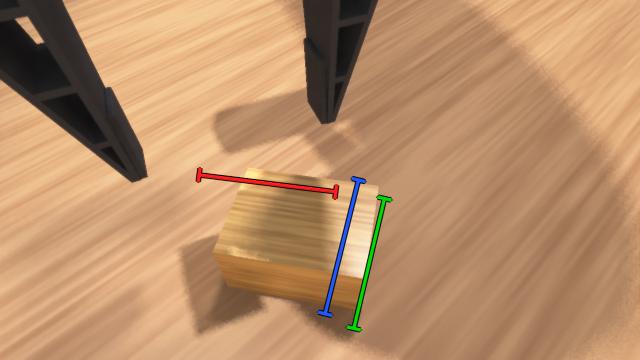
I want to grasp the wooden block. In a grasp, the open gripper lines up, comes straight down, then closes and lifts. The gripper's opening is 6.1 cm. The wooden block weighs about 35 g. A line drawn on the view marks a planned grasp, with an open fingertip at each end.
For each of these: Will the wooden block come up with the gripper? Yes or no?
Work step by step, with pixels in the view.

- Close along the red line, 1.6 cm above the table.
Open fingertips: (199, 174) and (335, 191)
Way in: a finger hits the wooden block at (337, 188).
Answer: No
